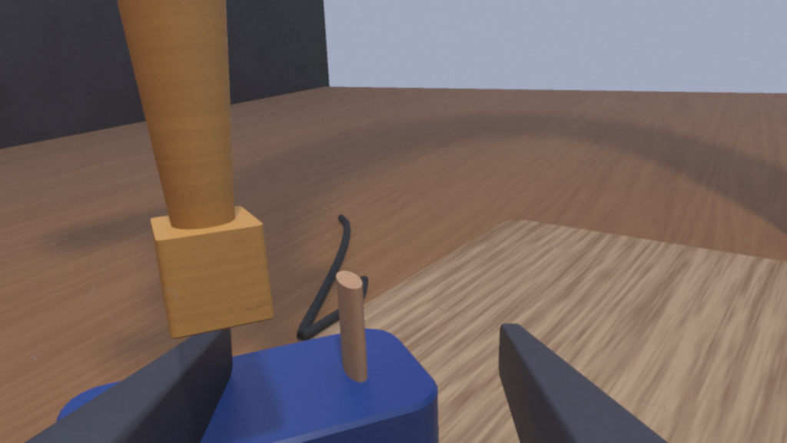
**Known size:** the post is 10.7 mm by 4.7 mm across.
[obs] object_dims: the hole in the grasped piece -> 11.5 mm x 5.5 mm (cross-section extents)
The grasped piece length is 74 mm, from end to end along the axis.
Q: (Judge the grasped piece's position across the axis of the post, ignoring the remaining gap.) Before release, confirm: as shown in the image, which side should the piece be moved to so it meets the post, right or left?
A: Right
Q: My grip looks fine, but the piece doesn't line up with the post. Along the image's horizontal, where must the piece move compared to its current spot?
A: To the right of it.
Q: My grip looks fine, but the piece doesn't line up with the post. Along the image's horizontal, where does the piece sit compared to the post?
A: To the left of it.
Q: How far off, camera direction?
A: 24.9 mm too close to the camera.
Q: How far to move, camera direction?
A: 24.9 mm away from the camera.
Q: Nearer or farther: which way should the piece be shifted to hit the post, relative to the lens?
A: Farther
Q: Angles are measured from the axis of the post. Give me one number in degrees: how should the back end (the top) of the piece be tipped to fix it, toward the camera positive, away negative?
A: +6.5°
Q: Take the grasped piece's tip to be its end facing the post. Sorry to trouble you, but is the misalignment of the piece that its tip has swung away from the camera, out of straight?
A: No
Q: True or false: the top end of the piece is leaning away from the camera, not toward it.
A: True
